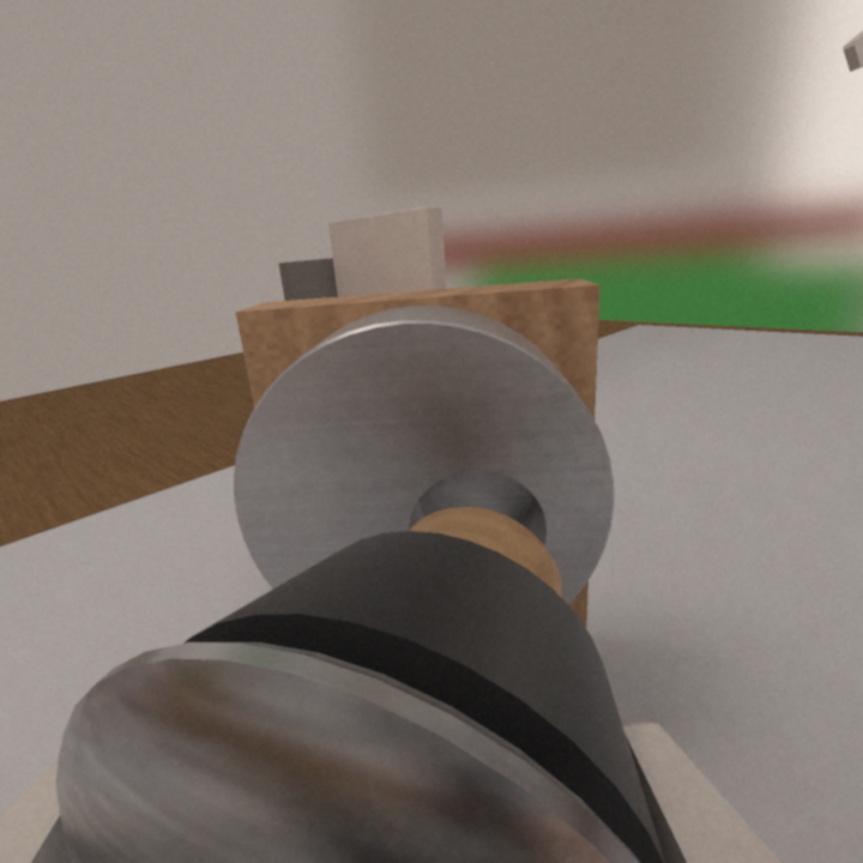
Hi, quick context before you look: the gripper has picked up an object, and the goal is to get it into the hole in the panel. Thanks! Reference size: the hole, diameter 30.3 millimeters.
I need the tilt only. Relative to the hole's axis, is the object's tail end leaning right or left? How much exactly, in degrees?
left, 16°

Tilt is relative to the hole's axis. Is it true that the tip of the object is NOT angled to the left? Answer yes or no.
yes

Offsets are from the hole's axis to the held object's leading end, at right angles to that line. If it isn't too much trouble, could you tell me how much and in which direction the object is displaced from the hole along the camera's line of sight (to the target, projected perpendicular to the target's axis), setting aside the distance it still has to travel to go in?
6.9 mm toward the camera

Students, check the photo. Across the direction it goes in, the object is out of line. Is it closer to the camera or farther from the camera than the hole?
Closer

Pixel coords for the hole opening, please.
[477, 533]

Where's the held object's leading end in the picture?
[478, 577]

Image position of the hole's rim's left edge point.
[409, 536]

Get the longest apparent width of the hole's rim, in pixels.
138 px

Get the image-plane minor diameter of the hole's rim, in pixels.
119 px

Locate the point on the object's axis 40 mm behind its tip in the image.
[385, 811]

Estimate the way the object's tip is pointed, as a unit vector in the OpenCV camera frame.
[0.32, -0.35, 0.88]

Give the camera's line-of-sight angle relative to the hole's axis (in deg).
31°

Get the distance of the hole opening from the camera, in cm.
11.6 cm

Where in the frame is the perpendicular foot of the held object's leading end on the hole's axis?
[482, 610]

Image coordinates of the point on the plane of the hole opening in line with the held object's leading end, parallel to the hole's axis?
[473, 505]
